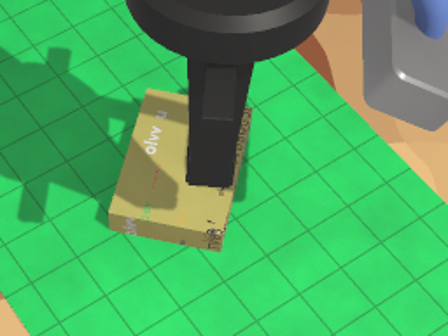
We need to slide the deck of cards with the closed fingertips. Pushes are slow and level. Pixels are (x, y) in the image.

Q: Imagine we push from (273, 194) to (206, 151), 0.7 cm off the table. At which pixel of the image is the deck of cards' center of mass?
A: (182, 168)

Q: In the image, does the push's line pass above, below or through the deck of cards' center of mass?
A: Above it

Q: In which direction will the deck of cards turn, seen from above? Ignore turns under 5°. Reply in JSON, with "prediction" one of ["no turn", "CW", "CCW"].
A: {"prediction": "CCW"}
